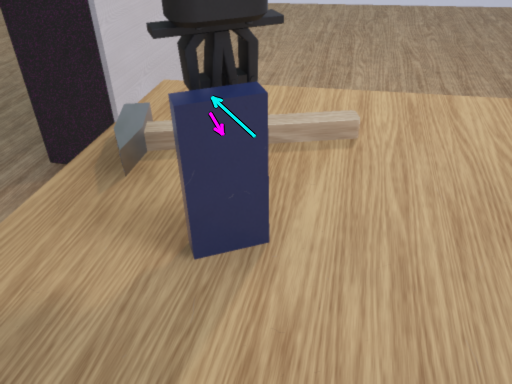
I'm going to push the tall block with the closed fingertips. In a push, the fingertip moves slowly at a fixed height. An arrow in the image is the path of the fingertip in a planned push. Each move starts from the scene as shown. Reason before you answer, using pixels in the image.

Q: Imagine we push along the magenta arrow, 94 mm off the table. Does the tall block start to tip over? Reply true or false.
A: Center of mass: (223, 175)
Path: (210, 113) to (222, 133)
The push is 94 mm up, and the edge of the base is 11 mm past the center of mass.
Tipping takes table friction over about 0.1, and most tables have more.
Answer: true

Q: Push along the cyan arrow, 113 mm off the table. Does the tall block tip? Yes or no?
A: Center of mass: (223, 175)
Path: (254, 135) to (212, 98)
The push is 113 mm up, and the edge of the base is 11 mm past the center of mass.
Tipping takes table friction over about 0.1, and most tables have more.
Answer: Yes
